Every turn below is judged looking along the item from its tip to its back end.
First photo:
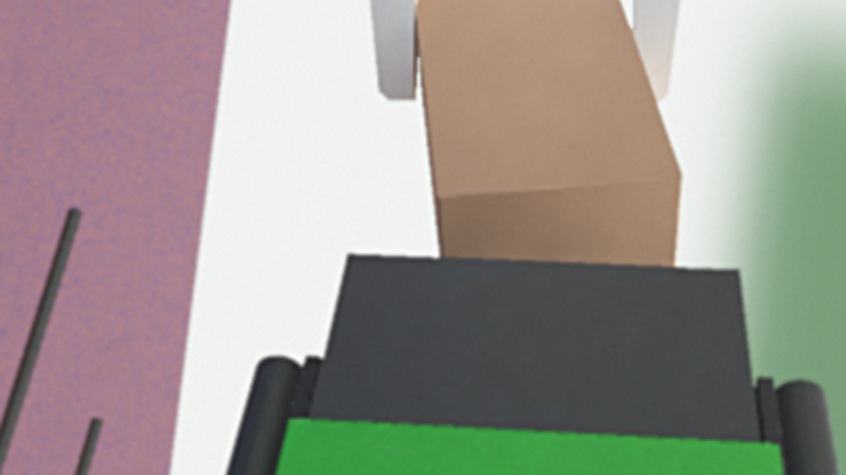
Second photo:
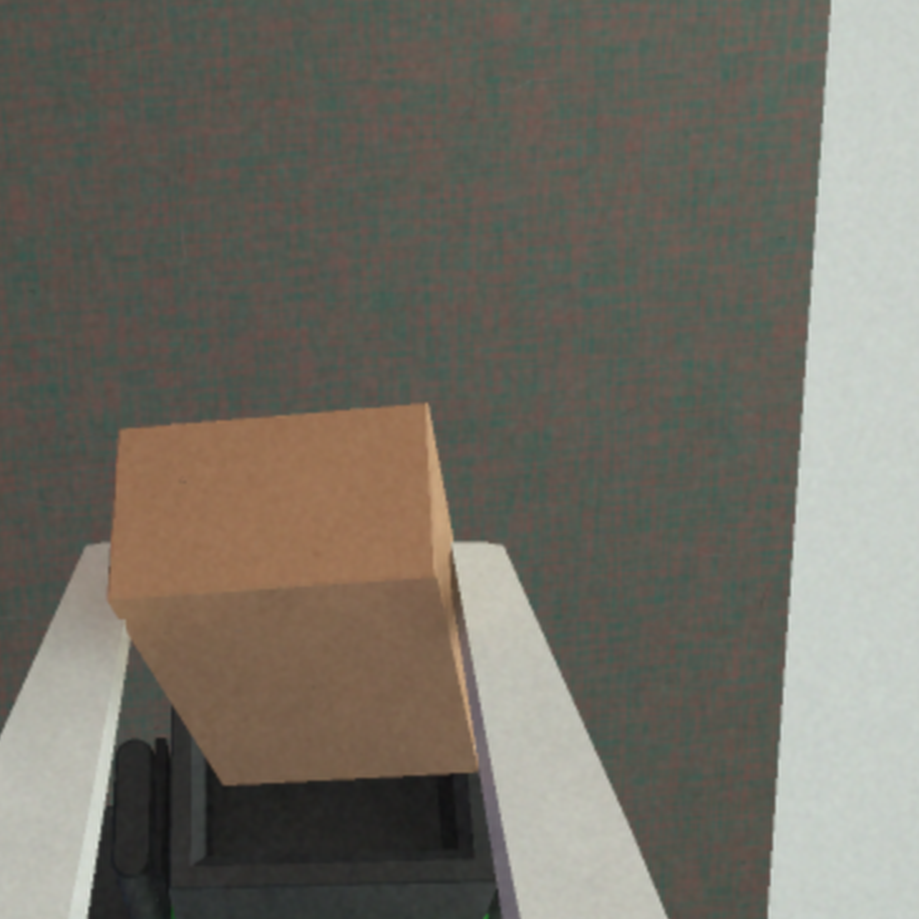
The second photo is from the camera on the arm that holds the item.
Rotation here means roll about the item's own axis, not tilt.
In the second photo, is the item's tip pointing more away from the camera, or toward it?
Away
